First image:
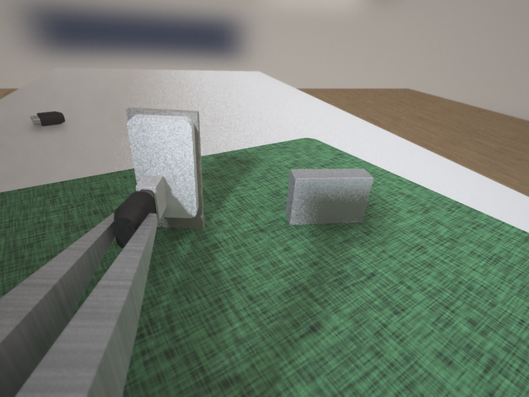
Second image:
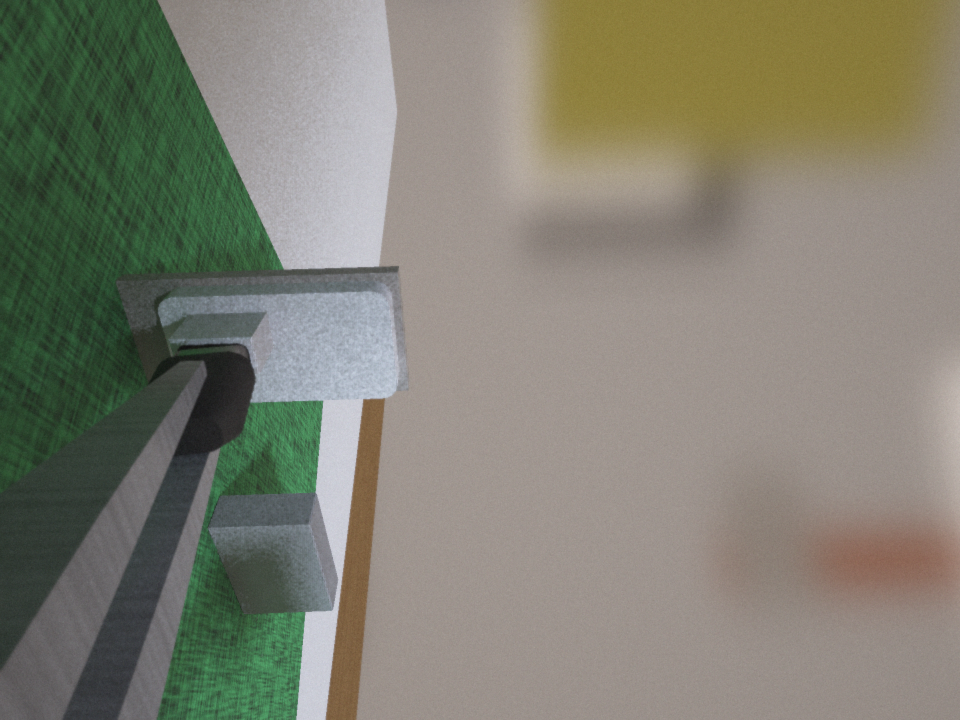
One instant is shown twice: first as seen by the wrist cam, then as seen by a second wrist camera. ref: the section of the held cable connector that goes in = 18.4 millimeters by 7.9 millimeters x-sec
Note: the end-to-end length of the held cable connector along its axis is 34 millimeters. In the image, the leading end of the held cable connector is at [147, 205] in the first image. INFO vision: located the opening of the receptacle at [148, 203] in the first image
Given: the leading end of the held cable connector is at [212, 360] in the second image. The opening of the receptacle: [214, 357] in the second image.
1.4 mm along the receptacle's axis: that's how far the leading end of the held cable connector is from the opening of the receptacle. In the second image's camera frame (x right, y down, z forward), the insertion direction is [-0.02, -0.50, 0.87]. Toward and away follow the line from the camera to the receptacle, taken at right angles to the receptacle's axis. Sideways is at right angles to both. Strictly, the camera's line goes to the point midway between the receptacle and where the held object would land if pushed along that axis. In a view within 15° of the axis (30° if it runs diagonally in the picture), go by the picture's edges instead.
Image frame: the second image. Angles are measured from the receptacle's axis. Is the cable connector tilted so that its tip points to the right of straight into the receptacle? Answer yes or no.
no

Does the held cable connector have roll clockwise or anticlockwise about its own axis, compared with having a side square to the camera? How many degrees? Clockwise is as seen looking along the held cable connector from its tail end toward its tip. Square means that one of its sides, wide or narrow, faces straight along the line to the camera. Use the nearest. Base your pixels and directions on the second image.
29° anticlockwise

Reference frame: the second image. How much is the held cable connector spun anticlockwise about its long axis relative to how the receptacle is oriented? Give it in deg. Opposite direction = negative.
0

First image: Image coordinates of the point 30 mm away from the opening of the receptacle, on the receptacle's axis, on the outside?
[129, 235]

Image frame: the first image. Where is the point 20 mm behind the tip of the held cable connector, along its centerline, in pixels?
[135, 220]

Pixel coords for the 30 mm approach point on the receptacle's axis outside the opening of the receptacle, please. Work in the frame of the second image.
[170, 423]

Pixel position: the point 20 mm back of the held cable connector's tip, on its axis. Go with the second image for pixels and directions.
[196, 402]

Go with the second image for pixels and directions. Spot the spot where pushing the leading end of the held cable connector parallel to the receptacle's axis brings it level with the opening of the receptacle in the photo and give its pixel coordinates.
[214, 357]

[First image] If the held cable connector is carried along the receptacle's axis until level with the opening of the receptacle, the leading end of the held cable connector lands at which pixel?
[148, 203]
